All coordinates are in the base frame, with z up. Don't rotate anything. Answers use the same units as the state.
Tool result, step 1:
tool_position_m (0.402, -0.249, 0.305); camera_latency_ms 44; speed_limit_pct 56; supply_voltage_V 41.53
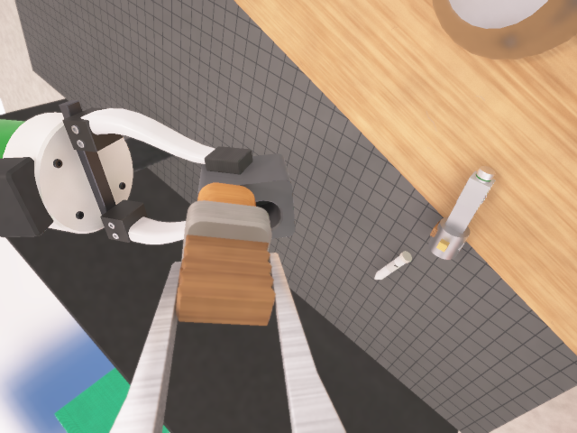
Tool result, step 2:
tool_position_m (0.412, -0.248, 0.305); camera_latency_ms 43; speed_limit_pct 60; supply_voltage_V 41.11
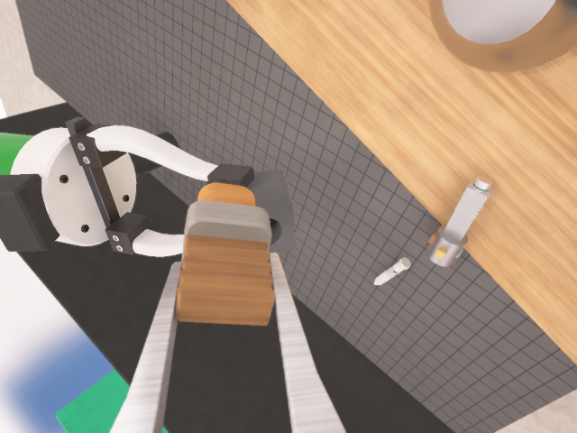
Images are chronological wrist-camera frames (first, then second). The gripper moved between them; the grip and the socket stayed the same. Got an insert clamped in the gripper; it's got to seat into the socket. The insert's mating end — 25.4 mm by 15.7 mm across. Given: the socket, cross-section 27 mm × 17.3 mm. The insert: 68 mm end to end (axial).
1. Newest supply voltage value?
41.11 V
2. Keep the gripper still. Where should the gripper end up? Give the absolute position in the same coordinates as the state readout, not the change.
(0.412, -0.248, 0.305)
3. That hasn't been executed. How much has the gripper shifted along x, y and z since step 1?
(0.010, 0.001, 0.000)
